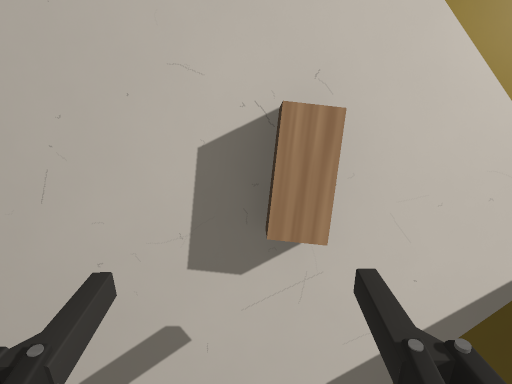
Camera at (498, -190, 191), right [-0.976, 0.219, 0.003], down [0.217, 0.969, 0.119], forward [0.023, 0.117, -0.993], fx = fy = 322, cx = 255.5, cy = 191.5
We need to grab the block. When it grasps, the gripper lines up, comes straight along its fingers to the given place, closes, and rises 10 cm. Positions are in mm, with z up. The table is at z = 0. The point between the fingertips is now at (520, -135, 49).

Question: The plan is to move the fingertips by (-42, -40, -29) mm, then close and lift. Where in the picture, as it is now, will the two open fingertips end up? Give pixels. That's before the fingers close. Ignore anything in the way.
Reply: (195, 174) and (402, 171)

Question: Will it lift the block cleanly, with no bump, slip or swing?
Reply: Yes
